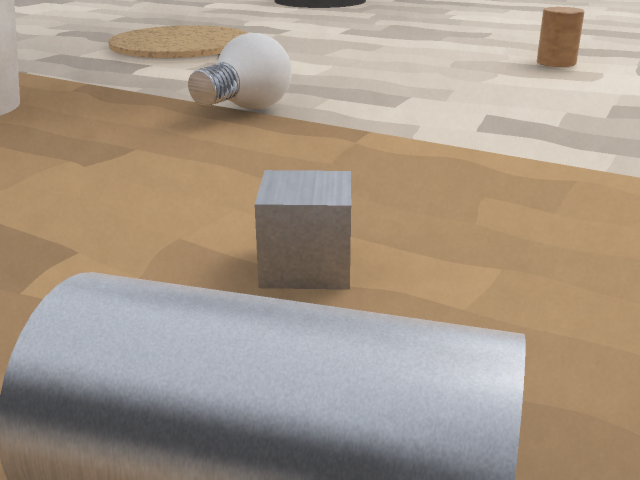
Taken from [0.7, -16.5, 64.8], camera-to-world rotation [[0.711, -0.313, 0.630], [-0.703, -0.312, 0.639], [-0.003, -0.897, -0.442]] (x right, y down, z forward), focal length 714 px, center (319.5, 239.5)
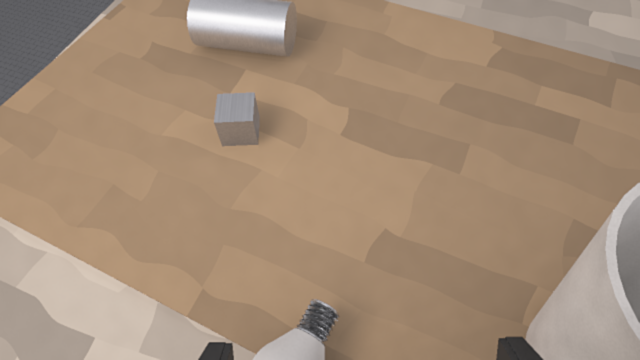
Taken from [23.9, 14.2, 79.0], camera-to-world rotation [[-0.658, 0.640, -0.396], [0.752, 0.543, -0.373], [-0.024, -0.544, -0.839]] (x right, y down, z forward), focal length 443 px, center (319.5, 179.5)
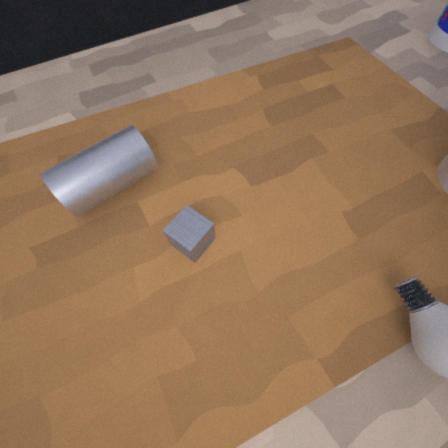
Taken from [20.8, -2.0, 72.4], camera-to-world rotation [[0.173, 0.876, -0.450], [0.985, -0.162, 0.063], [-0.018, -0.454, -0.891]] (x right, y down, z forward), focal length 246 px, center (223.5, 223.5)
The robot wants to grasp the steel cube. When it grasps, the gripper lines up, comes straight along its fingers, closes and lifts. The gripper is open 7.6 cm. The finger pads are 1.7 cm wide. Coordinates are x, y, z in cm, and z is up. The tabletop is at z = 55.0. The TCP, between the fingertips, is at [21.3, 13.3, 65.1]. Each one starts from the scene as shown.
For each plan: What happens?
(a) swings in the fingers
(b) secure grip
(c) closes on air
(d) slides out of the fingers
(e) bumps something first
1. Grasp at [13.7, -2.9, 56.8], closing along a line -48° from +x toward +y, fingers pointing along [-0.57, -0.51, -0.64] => b
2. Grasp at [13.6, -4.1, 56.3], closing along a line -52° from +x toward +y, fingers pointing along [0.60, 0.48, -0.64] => b
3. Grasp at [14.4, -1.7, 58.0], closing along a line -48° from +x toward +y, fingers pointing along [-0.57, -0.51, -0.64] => c
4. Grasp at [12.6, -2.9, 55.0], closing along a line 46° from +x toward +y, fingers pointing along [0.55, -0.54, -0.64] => e
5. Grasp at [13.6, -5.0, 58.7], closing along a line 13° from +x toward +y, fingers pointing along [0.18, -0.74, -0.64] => c
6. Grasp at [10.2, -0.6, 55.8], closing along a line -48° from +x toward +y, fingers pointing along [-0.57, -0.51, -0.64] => e
